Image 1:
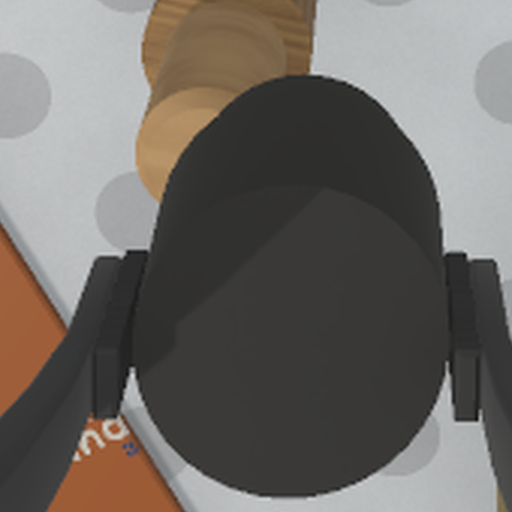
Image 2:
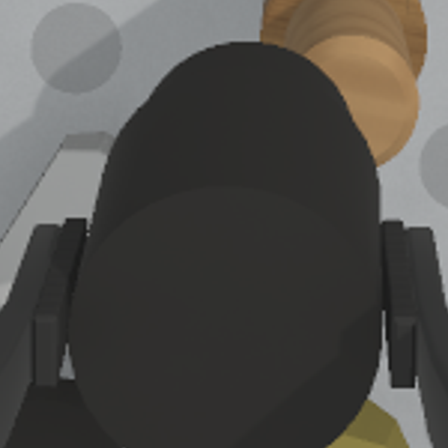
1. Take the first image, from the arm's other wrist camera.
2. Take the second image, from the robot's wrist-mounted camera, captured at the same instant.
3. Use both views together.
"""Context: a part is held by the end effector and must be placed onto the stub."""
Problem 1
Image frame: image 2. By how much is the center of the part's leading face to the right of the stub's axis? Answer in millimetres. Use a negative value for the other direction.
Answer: -14
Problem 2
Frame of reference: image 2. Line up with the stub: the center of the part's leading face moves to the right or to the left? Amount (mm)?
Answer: right, 14 mm
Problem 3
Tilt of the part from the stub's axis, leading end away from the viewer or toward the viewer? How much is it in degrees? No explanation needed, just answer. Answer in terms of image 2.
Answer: toward, 6.8°
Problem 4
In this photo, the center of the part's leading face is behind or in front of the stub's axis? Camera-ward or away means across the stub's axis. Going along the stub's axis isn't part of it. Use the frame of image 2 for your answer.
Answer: behind
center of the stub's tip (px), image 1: [203, 160]
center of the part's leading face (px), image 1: [303, 183]
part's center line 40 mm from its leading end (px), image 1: [292, 327]
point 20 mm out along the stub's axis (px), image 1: [185, 238]
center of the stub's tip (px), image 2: [351, 108]
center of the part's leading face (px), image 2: [246, 146]
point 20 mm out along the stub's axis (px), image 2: [356, 158]
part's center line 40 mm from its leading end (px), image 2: [227, 319]
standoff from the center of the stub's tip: 10 mm
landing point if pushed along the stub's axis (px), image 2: [249, 122]
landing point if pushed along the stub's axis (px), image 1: [306, 147]
